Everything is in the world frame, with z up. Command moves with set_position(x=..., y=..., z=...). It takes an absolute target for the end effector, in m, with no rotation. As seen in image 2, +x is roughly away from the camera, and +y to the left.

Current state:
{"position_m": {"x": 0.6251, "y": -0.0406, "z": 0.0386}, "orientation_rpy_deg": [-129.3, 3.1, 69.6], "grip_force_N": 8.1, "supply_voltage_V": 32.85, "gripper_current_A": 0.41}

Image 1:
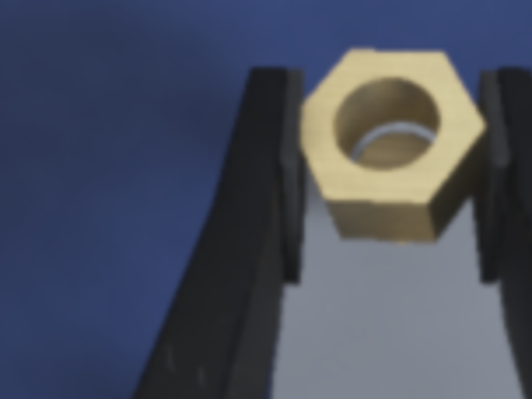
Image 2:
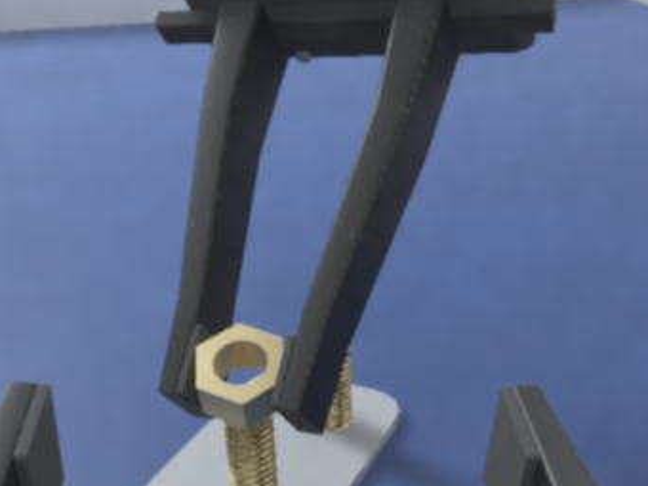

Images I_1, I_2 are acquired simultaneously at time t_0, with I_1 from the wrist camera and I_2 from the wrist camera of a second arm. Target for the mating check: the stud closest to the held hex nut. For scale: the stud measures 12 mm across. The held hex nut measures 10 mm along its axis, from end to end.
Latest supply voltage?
32.85 V
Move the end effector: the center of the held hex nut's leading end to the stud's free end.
set_position(x=0.6252, y=-0.0406, z=0.0320)
